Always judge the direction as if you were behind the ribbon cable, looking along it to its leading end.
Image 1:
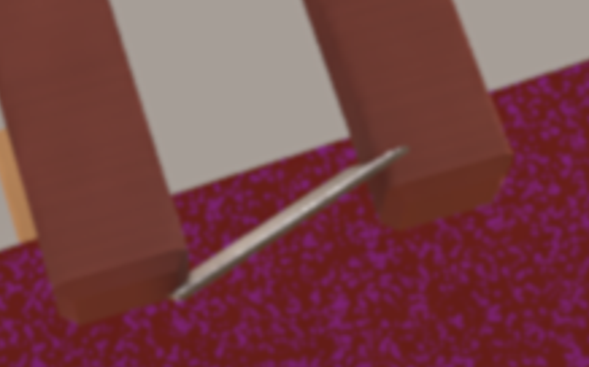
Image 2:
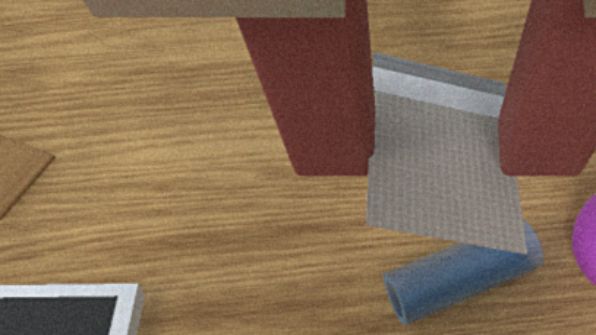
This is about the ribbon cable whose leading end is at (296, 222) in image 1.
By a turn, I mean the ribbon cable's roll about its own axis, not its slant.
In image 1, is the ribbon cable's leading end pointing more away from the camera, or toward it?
Toward
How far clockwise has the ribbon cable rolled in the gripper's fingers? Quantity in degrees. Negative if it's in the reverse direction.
17.2
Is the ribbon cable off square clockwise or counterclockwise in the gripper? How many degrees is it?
Clockwise, 17.2°
